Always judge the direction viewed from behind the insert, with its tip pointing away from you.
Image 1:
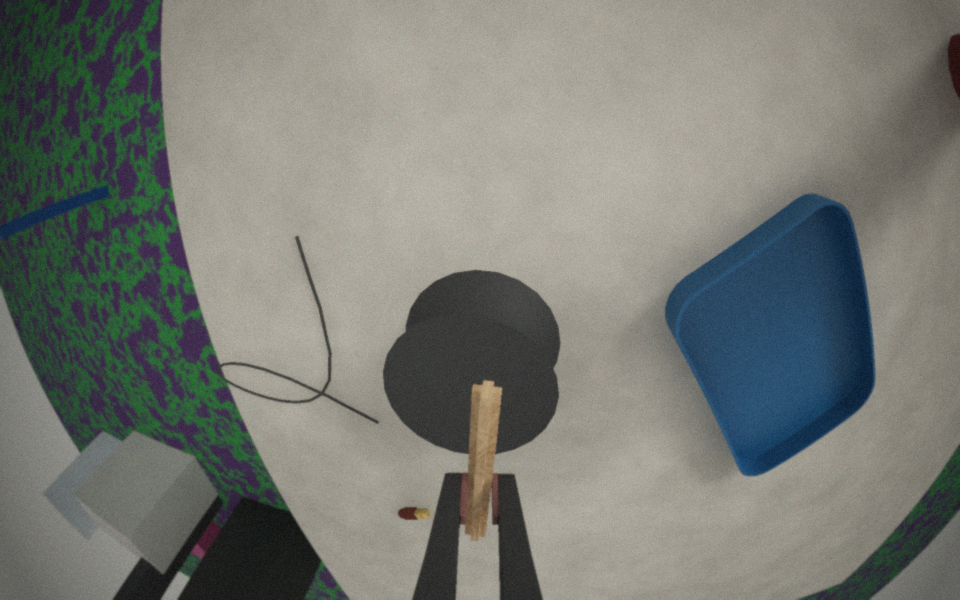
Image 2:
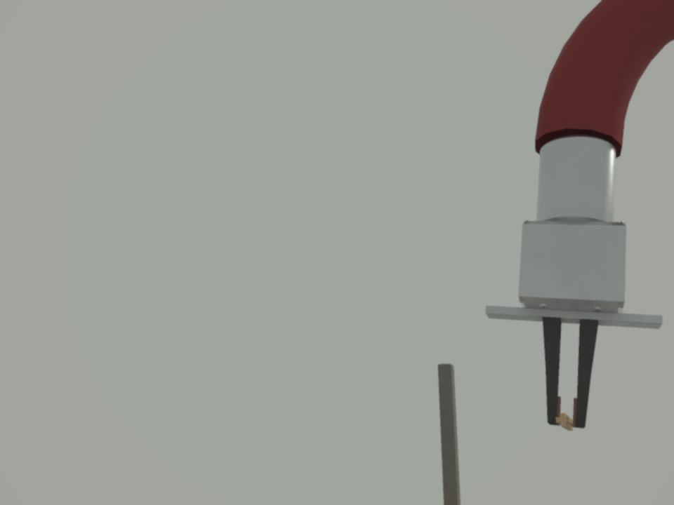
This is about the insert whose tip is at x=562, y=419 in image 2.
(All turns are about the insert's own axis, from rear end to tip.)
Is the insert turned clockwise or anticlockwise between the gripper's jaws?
Clockwise

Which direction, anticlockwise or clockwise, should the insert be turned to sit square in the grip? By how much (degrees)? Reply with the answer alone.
Anticlockwise, 7°
